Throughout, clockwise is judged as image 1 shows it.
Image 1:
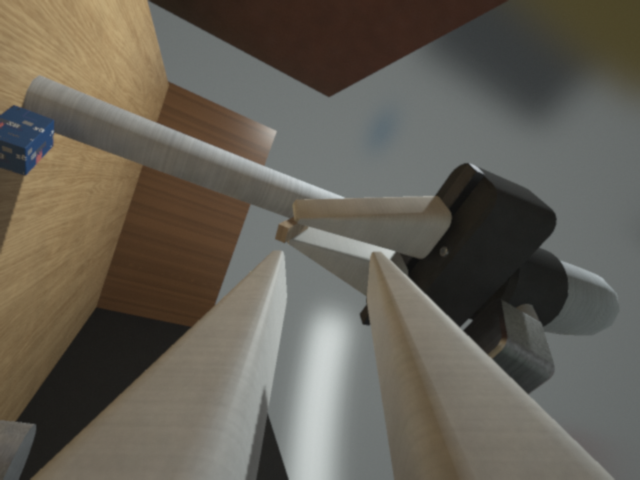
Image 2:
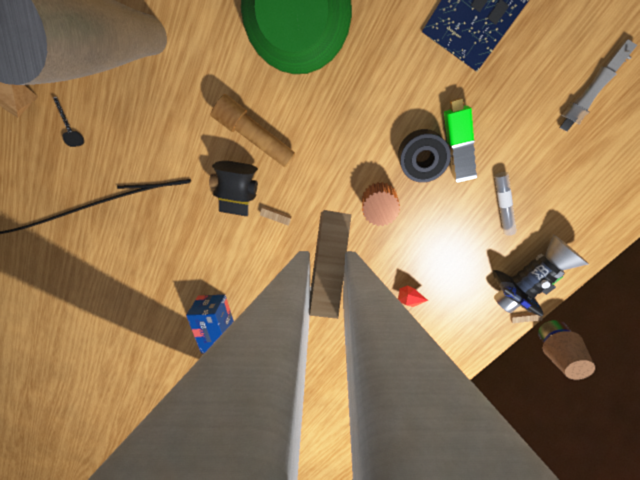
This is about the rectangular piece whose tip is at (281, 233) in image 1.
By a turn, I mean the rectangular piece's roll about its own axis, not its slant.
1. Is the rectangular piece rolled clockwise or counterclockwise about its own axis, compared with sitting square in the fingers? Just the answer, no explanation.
counterclockwise
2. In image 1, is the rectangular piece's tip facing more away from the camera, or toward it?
toward
